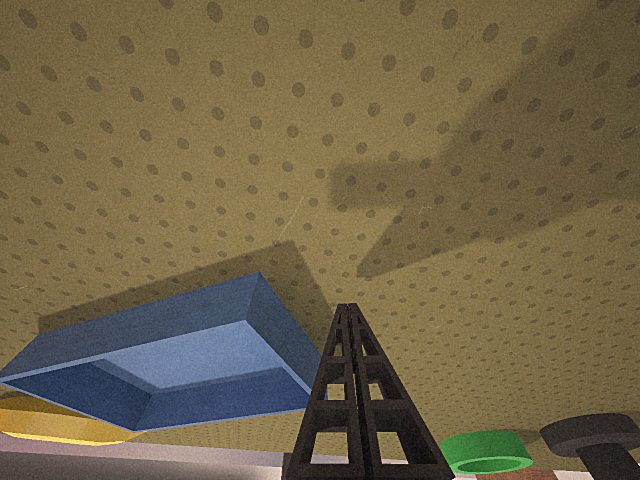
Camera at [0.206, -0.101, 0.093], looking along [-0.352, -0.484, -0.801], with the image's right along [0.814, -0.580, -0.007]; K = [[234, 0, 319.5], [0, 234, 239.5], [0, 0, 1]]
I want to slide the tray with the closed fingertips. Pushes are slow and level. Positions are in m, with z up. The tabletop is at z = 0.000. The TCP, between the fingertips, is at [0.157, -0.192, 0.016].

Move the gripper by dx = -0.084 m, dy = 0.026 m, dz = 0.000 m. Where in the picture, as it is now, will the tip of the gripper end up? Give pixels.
[203, 336]

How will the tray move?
It slides, and turns counterclockwise by about 10° (seen from above).
